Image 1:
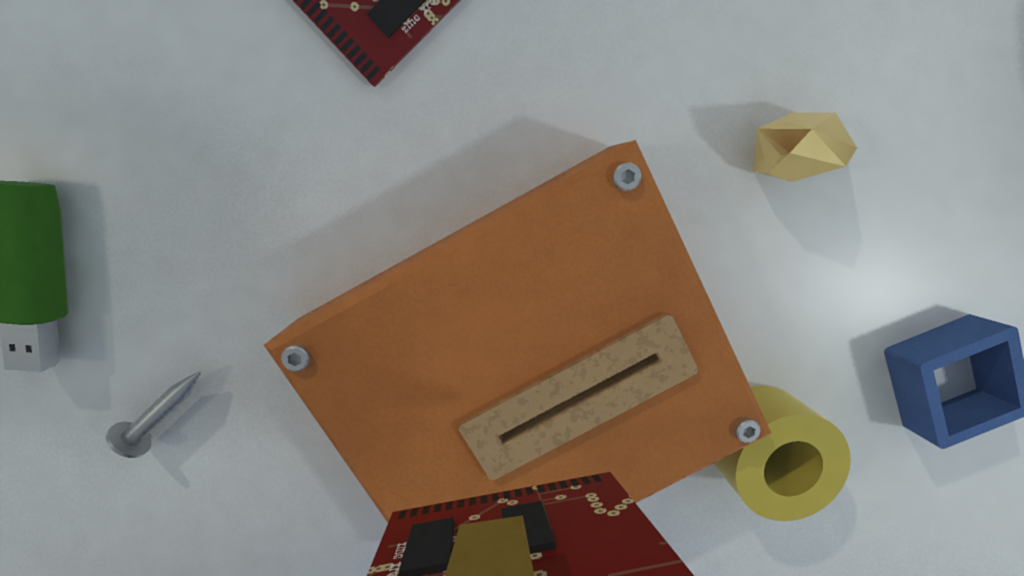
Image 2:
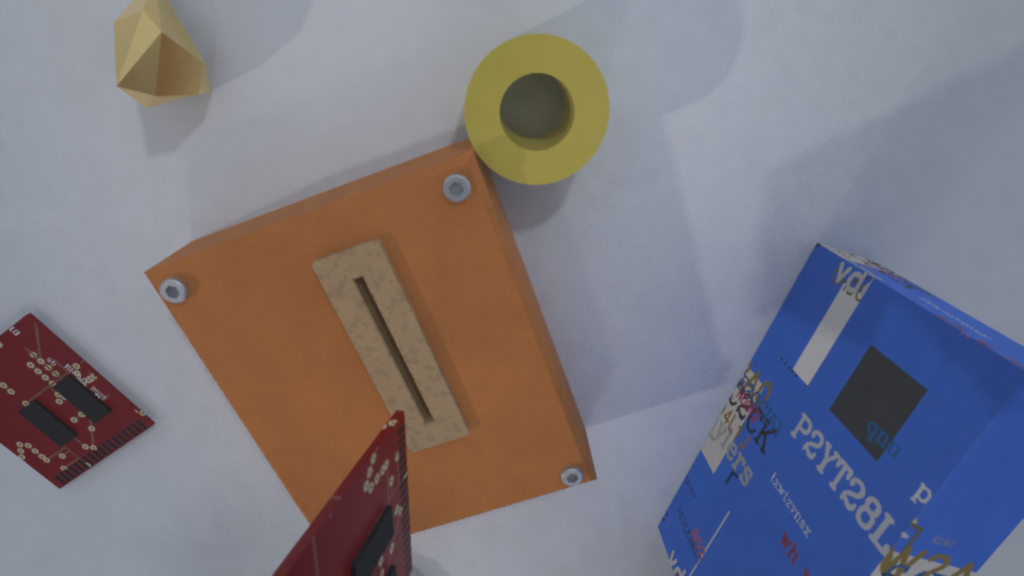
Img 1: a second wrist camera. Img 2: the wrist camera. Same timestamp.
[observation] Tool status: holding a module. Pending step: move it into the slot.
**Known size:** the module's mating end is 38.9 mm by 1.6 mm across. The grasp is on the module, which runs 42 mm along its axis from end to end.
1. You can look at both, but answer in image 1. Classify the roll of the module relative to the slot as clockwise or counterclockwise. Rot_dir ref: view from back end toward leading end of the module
Clockwise
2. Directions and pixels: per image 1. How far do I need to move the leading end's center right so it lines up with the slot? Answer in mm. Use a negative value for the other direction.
18.8
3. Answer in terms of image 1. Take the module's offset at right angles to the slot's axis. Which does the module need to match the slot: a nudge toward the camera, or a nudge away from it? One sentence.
It needs a nudge toward the camera.
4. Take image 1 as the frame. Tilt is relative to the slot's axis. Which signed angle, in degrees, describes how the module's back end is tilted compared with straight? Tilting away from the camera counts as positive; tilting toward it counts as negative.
-14°
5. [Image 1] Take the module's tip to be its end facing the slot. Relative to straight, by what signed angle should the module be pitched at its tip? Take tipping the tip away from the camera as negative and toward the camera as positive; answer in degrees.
+14°
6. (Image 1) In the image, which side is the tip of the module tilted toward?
Left
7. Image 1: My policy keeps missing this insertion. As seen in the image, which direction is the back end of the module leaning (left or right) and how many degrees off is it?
Right, 4 degrees
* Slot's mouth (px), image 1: (579, 399)
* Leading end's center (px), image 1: (503, 495)
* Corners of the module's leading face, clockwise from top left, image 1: (393, 511), (609, 471), (610, 480), (394, 520)
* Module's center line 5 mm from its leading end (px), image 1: (505, 506)
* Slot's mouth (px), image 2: (395, 354)
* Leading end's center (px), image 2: (405, 493)
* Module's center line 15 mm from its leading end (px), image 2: (373, 549)
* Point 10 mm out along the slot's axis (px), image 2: (388, 378)
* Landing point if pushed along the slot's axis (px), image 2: (419, 422)
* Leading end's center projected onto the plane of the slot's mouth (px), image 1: (499, 431)
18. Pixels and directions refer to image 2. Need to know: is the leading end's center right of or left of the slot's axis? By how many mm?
Right, 9.1 mm
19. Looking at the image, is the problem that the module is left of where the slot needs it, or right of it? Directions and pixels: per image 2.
It's right of it.
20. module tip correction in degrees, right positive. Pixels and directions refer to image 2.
-14
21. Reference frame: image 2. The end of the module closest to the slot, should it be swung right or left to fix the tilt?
It should be swung left.
